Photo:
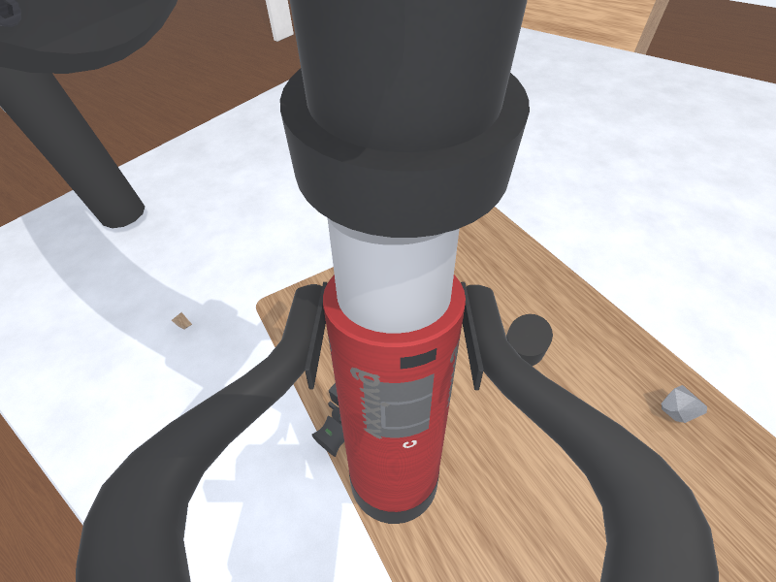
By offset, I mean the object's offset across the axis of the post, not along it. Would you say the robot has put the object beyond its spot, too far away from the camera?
No
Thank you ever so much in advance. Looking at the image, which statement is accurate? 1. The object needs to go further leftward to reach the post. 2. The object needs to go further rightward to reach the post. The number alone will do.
1
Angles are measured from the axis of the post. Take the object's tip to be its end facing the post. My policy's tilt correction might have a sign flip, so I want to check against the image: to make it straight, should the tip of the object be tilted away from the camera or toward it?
The tip should be tilted toward the camera.
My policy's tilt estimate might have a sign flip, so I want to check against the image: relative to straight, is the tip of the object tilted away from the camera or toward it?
The tip is tilted away from the camera.
